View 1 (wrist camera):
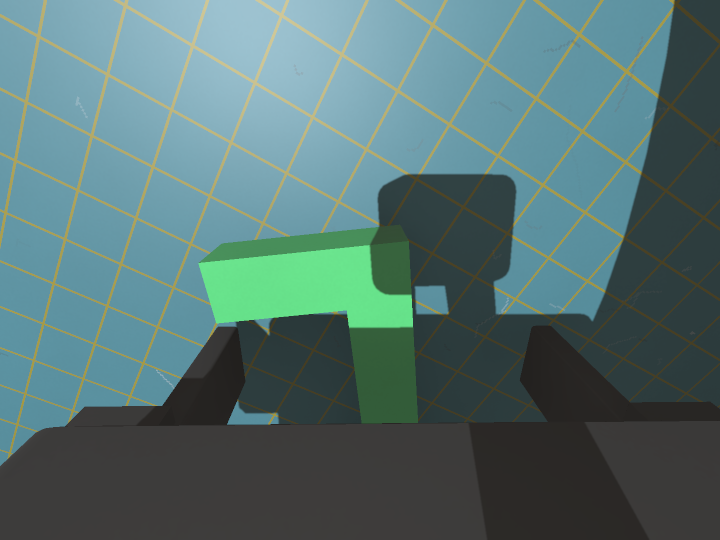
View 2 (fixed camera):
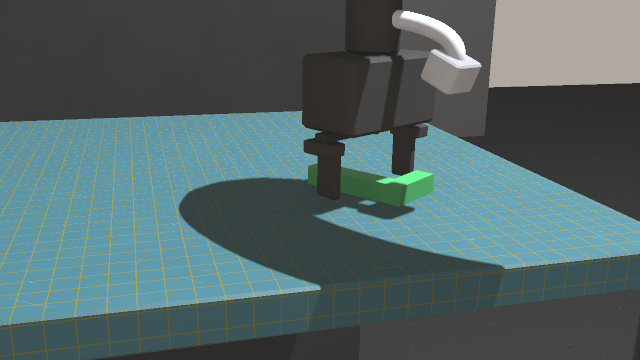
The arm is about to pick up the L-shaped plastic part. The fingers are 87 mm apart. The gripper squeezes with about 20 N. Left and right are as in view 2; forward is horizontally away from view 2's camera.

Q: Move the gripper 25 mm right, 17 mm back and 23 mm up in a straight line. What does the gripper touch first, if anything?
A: The L-shaped plastic part
